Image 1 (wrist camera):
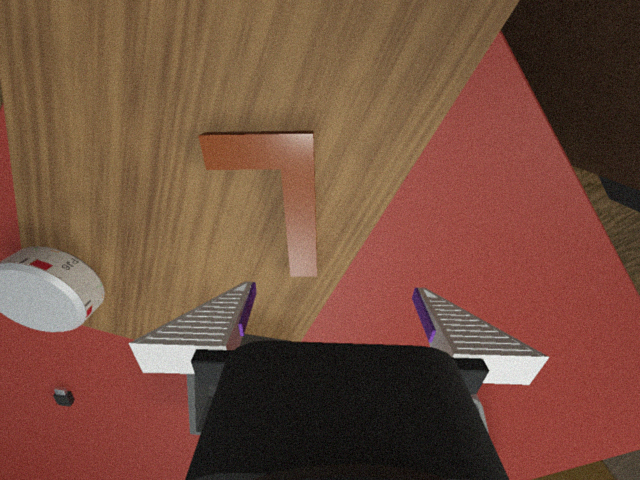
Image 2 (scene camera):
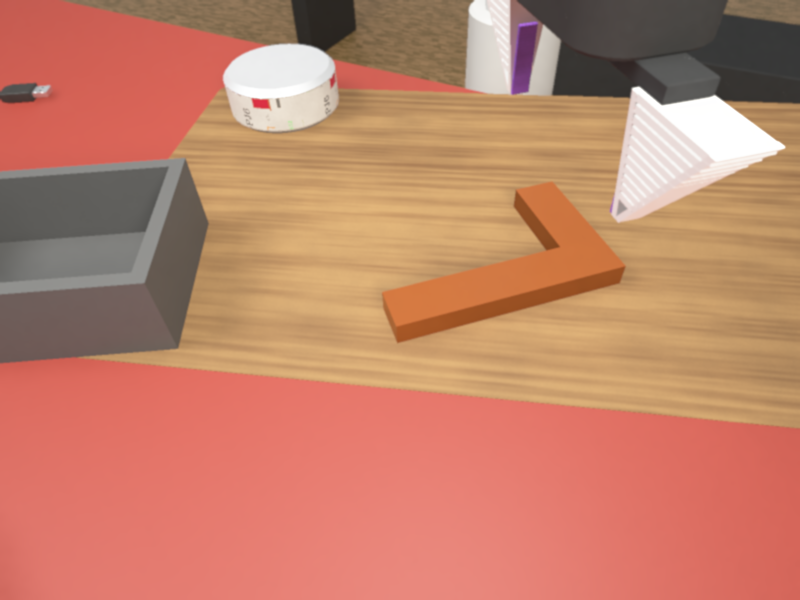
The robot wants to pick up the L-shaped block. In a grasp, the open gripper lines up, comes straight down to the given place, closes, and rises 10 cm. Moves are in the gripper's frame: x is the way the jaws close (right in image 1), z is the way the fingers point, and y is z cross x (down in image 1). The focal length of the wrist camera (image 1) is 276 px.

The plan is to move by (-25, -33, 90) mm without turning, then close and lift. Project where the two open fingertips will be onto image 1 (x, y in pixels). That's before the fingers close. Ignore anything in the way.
(243, 172) and (355, 176)

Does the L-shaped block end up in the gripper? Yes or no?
No

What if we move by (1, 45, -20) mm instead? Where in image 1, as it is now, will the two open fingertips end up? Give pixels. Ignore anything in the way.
(257, 374) and (407, 379)

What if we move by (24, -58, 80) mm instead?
(310, 142) and (433, 147)

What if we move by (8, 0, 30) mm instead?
(280, 255) and (412, 260)

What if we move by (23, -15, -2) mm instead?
(298, 268) and (465, 273)

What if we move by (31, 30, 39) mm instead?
(314, 284) and (431, 289)

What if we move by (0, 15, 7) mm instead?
(261, 298) and (404, 303)

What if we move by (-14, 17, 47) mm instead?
(252, 260) and (370, 264)
